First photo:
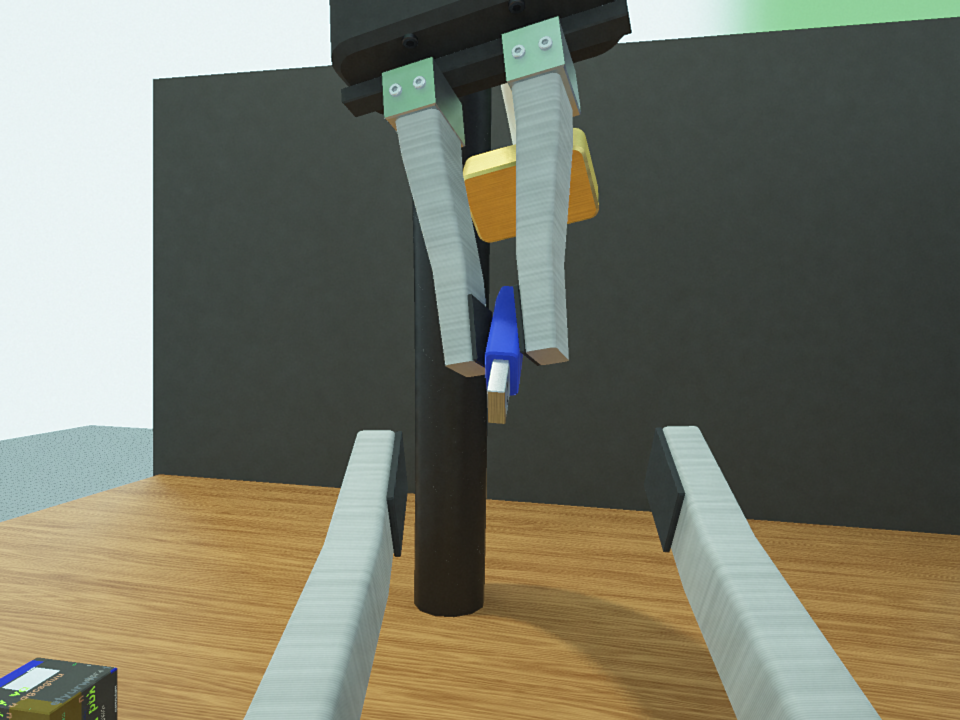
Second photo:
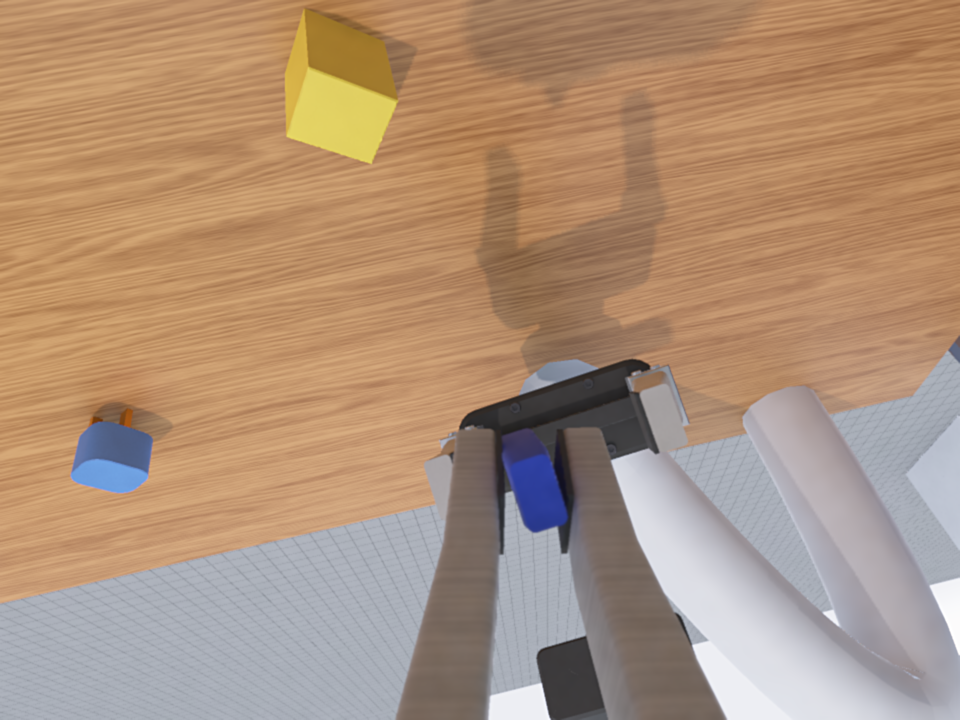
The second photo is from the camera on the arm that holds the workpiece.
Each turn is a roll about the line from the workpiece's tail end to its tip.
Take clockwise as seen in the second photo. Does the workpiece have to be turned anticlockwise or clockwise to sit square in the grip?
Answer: clockwise
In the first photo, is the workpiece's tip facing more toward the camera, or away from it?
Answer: toward
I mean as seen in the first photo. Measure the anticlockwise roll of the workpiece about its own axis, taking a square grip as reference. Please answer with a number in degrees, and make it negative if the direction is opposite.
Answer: -17
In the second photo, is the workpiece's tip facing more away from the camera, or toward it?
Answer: away
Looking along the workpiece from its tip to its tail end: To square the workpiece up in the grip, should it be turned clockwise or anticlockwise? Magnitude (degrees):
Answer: 17° anticlockwise
